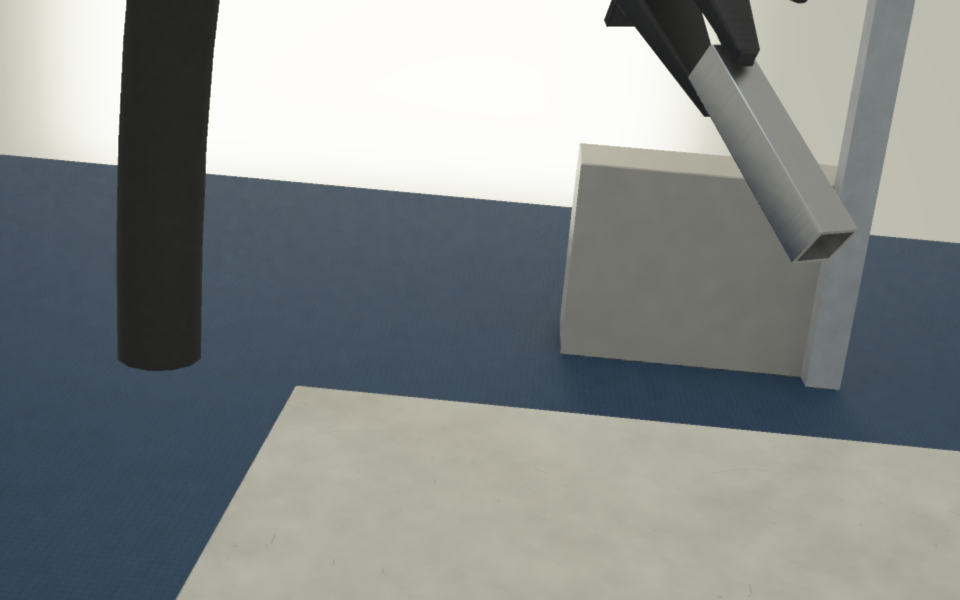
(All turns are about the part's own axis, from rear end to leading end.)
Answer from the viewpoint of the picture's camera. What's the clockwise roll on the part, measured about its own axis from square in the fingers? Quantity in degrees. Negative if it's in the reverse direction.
9
